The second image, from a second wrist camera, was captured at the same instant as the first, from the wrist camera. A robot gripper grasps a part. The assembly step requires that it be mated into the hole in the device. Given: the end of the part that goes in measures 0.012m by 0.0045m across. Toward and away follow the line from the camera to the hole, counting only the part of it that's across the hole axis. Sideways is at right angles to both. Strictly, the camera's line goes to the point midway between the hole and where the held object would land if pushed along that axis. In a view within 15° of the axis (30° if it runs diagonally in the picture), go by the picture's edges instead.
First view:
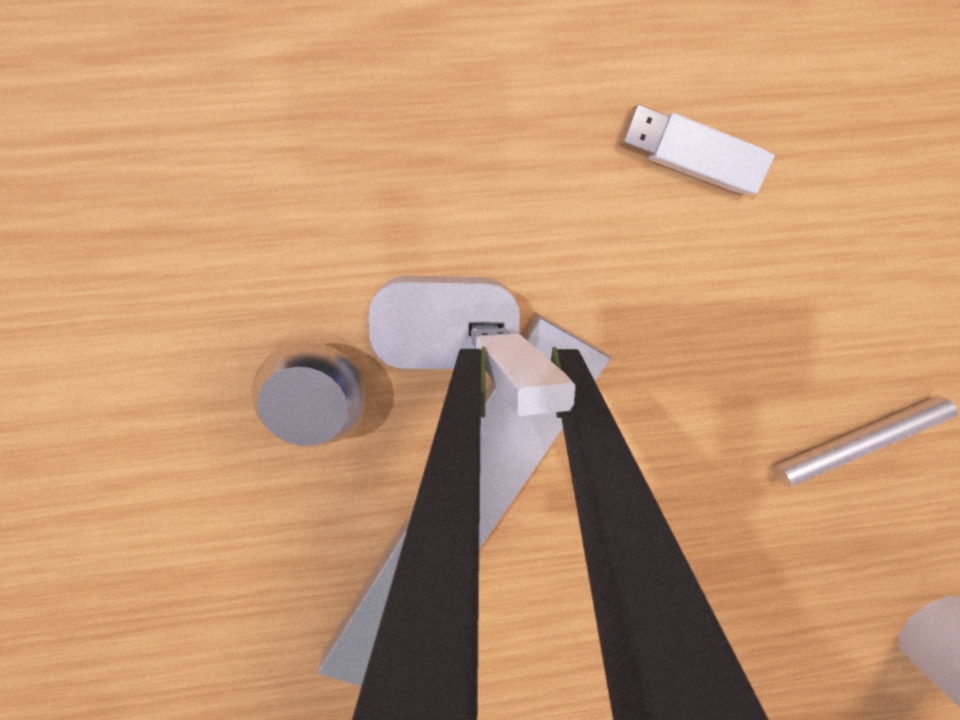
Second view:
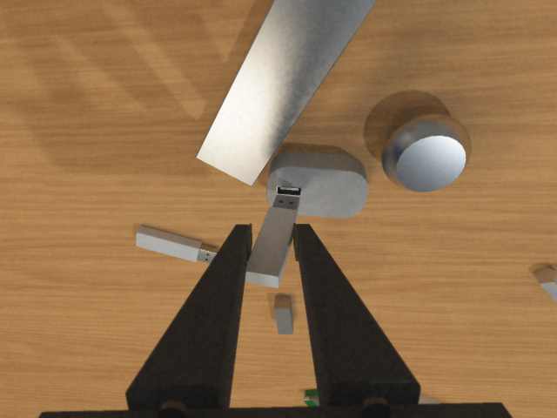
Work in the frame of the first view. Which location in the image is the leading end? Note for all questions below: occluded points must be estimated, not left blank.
[488, 335]

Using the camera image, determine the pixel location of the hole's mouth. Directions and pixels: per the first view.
[486, 329]

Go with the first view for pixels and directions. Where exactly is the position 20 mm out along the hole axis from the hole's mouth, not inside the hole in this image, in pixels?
[493, 346]

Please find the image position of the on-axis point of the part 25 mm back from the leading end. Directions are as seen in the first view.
[510, 359]

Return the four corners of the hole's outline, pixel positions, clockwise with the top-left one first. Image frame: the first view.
[469, 323], [503, 323], [503, 336], [468, 336]

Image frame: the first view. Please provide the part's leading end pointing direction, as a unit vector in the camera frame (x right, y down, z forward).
[-0.23, -0.32, 0.92]

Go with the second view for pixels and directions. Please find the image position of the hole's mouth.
[289, 191]

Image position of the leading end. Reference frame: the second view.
[288, 199]

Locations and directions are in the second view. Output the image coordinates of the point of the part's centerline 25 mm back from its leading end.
[277, 231]

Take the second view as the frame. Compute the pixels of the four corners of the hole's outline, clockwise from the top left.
[277, 186], [301, 188], [300, 195], [277, 193]

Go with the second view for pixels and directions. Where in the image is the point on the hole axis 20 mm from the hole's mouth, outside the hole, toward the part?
[286, 215]

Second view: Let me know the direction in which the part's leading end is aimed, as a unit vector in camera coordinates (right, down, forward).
[0.22, -0.61, 0.76]

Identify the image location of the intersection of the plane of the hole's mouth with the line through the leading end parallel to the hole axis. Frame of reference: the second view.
[289, 191]

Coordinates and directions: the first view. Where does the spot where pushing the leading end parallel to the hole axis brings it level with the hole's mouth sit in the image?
[486, 329]

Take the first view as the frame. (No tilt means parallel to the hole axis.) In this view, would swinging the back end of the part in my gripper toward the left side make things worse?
No

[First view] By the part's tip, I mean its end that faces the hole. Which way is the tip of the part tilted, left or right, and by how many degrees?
Left, 7 degrees

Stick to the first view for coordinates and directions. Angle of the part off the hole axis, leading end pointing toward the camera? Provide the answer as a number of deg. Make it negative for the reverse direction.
+3

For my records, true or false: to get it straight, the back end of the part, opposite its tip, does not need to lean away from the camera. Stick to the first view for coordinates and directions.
True

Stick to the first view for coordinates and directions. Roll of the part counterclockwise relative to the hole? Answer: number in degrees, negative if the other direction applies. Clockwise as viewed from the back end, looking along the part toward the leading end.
+2

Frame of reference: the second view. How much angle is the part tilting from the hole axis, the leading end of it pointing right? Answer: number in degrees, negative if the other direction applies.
+8

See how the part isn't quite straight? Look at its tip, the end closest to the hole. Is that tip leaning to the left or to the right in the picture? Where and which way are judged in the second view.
Right
